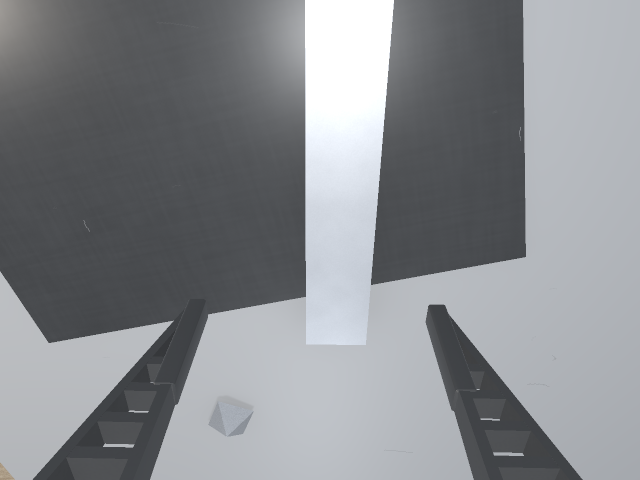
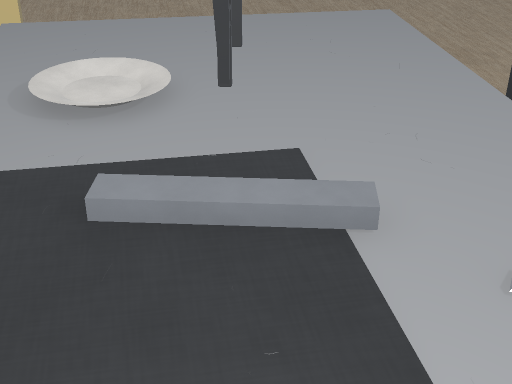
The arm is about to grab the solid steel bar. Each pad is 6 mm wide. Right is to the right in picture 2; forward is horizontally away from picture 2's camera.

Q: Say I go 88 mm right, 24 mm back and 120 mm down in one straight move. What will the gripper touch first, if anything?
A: The solid steel bar
